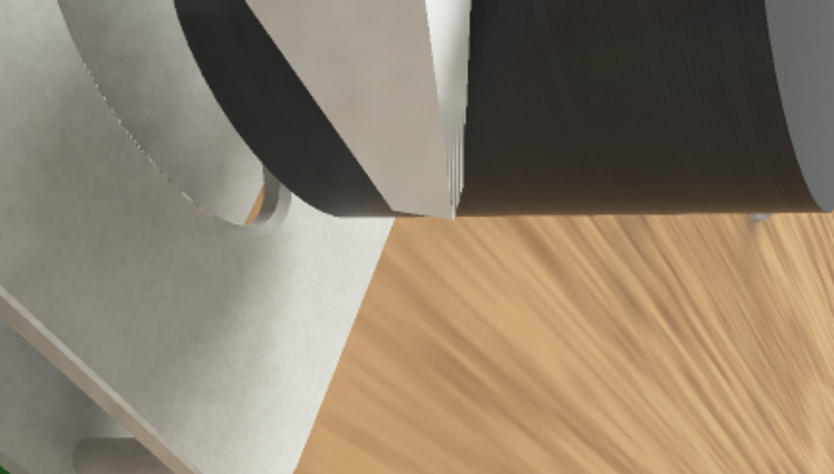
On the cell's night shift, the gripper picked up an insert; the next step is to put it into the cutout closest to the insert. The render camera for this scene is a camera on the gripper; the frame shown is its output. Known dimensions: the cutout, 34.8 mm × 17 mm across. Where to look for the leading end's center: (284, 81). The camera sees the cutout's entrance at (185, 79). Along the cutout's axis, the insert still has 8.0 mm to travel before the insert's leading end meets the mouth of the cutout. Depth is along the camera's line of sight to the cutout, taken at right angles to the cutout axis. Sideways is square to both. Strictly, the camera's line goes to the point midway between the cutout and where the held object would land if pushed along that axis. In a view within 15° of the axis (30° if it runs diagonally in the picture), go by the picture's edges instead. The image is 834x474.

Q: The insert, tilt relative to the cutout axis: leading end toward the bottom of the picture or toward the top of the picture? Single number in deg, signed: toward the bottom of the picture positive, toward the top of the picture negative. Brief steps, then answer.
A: Leading end at (284, 81)
30 mm back along its center line: (586, 60)
If it were straight, that would be at (587, 42)
The difference has a component of 17.0 px toward the bottom of the picture
At about 13.0 px/mm, that's 17.0 / 13.0 = 1.3 mm
Its back end leans asin(1.3 / 30) = 2° that way, so its leading end points toward the top of the picture
Answer: -2
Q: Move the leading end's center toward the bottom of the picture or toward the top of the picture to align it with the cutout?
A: Up
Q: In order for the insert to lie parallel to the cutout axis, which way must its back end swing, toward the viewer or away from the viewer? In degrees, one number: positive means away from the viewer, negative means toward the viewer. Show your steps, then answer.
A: If it were straight, the insert would be seen about 54° from end-on
It's seen about 53° from end-on
Its back end leans 54 - 53 = 1° toward the viewer, so its leading end points away from the viewer
Answer: 1
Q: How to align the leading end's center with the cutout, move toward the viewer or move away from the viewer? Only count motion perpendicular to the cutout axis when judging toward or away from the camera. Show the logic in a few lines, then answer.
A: Leading end at (284, 81), cutout at (185, 79)
Gap along the axis ≈ 8.0 mm
Pushed straight in, it lands at (215, 89)
Its miss has a component of 27.0 px away from the viewer
Scale that way ≈ 6.97 px/mm
Offset = 27.0 / 6.97 = 3.9 mm
Answer: Toward
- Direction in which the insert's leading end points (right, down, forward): [-0.90, -0.08, 0.42]
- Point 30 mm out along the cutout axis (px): (476, 40)
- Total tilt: 3 degrees
